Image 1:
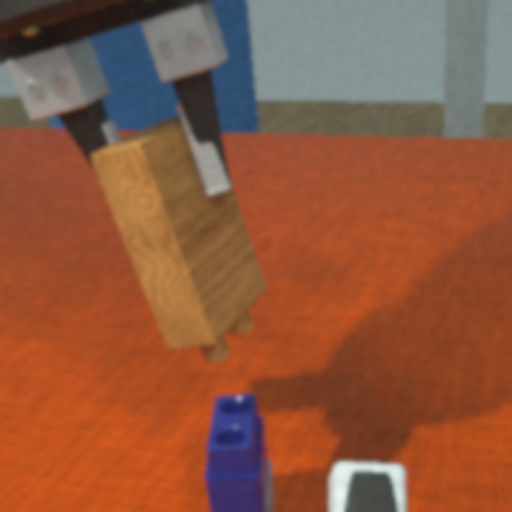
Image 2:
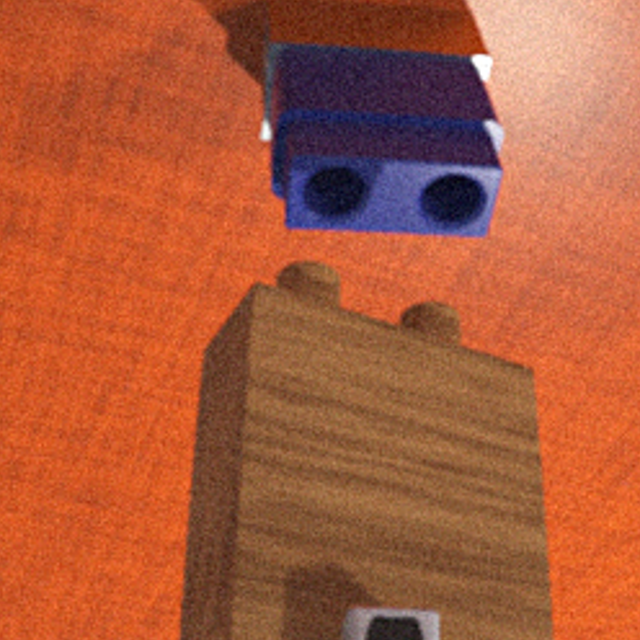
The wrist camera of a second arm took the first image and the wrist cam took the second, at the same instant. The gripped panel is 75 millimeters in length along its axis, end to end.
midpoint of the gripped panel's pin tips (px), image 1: [230, 344]
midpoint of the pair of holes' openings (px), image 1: [232, 419]
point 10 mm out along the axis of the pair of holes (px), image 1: [229, 395]
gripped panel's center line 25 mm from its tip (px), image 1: [205, 278]
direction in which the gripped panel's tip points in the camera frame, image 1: [0.26, 0.88, 0.41]
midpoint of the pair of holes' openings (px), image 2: [393, 198]
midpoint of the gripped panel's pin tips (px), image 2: [370, 297]
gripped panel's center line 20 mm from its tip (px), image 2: [370, 420]
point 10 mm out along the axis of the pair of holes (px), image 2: [400, 236]
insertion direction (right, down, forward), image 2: [-0.10, -0.77, 0.63]
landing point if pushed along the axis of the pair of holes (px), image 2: [355, 188]
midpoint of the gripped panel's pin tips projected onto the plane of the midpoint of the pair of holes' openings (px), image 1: [238, 409]

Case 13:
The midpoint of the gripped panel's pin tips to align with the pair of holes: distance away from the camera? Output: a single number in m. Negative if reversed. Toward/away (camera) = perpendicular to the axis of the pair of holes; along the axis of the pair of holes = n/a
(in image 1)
-0.006

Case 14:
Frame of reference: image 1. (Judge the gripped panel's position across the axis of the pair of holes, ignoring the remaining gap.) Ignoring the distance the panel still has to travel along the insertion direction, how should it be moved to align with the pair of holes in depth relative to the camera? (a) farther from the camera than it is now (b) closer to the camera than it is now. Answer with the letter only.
b

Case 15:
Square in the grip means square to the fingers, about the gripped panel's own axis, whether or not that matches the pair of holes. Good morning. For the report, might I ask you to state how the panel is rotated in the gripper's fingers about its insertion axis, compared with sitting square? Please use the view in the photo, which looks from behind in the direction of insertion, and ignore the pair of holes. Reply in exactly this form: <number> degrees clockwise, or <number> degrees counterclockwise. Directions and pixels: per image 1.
20.9 degrees clockwise

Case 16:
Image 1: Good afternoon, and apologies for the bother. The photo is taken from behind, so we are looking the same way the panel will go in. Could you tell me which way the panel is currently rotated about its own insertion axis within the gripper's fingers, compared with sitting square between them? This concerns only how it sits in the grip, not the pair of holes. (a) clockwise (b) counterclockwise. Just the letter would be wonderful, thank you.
a

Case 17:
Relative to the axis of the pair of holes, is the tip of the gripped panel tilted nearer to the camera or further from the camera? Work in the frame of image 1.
nearer

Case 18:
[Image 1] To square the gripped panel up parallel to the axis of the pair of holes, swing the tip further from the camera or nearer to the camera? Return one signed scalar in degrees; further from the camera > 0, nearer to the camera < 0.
5.5

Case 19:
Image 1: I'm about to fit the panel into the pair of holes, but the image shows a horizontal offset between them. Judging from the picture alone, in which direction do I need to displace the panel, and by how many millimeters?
Left, 3 mm.

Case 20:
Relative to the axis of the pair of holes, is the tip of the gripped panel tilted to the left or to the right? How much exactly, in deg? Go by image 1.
12.5° right

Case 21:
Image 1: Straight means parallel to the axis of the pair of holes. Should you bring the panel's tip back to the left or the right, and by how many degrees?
The left, 12.5°

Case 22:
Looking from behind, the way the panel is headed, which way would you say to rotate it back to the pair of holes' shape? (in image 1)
Counterclockwise.

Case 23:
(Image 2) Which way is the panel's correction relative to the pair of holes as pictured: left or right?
Right

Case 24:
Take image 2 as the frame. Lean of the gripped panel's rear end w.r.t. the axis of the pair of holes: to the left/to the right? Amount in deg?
6.9° left

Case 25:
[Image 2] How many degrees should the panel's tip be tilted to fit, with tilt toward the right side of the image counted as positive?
-6.9°

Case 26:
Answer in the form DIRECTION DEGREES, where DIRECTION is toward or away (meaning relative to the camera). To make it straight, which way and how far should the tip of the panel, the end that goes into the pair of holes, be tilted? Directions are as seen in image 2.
away 11.7

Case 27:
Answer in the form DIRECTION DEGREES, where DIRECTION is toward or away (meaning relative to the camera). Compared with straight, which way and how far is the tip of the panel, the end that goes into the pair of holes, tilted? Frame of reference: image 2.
toward 11.7
